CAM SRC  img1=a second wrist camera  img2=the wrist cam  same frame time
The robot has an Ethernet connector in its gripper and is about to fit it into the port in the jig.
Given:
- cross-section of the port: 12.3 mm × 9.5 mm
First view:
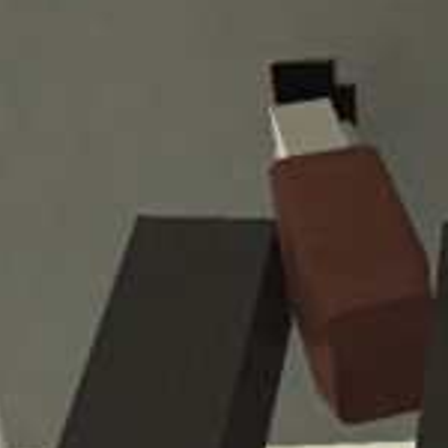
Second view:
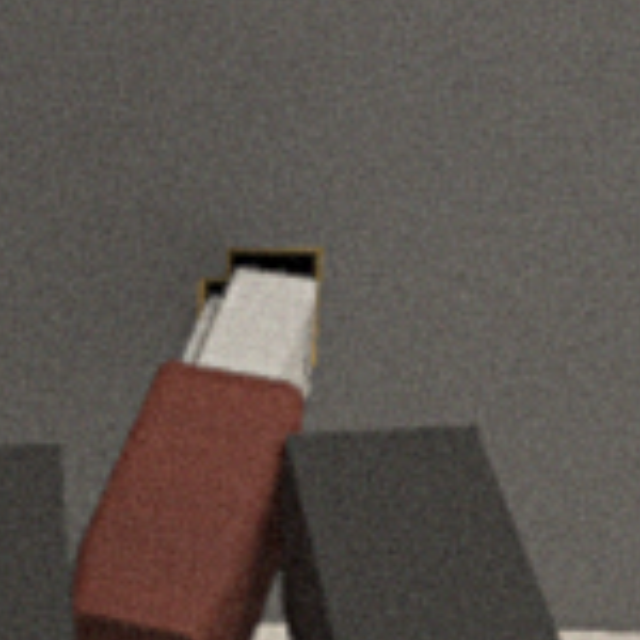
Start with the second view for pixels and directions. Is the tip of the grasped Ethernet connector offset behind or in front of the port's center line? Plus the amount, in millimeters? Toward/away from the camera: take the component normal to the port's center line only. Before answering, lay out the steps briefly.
The second view: tip at (274, 328), port at (271, 308)
The first view: tip at (303, 146), port at (306, 107)
Let g be the gap along the axis, d the offset away from the second view's camera, and s the offset to the right in the second view
s ≈ 0.2 mm
In the second view it looks 1.7 mm out along the axis: 0.62 g + 0.79 d = 1.7
In the first view it looks 4.4 mm out along the axis: 0.48 g - 0.83 d + 0.27 s = 4.4
Solving: g = 5.4 mm, d = -2.1 mm
Answer: in front, 2.1 mm
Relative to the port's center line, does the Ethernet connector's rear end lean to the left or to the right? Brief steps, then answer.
Tip at (274, 328)
30 mm back along its center line: (177, 572)
If it were straight, that would be at (285, 584)
The difference has a component of 106.7 px to the left
At about 13.67 px/mm, that's 106.7 / 13.67 = 7.8 mm
Its rear end leans asin(7.8 / 30) = 15° that way, so its tip points to the right
Answer: left
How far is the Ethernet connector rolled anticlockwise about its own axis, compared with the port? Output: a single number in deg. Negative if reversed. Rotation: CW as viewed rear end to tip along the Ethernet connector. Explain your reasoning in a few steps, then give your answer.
Across its tip, its midline runs from (223, 320) to (326, 337)
Matched to the port, that would run from (223, 320) to (326, 337)
So it's rolled about 0°
Answer: 0
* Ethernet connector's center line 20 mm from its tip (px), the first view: (338, 237)
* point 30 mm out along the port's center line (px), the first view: (281, 250)
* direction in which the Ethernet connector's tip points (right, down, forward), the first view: [-0.32, -0.48, 0.82]
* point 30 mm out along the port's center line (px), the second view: (281, 552)
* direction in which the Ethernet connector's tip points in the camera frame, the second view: [0.35, -0.67, 0.66]
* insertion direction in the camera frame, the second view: [0.10, -0.70, 0.71]
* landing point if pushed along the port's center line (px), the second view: (273, 289)
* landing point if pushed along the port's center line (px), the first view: (307, 123)
